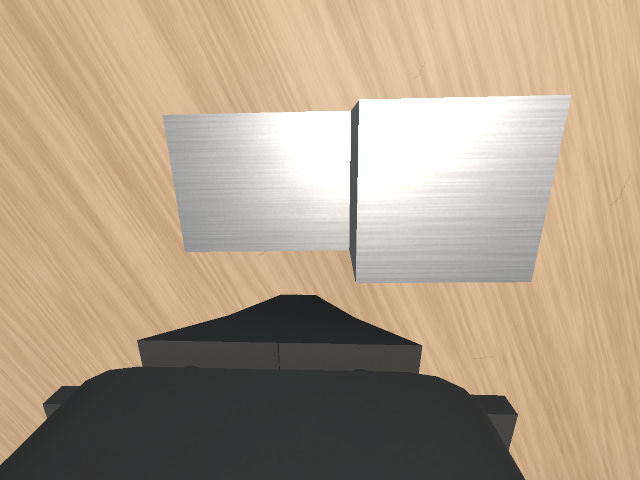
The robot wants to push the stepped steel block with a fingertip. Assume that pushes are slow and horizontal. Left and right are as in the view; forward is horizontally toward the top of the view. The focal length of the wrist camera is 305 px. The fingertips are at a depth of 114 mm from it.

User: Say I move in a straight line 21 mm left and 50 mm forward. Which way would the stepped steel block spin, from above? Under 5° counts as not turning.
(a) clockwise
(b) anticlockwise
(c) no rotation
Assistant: a

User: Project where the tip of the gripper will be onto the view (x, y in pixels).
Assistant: (231, 171)

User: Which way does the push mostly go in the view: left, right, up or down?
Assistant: up

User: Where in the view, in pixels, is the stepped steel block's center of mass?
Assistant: (370, 185)
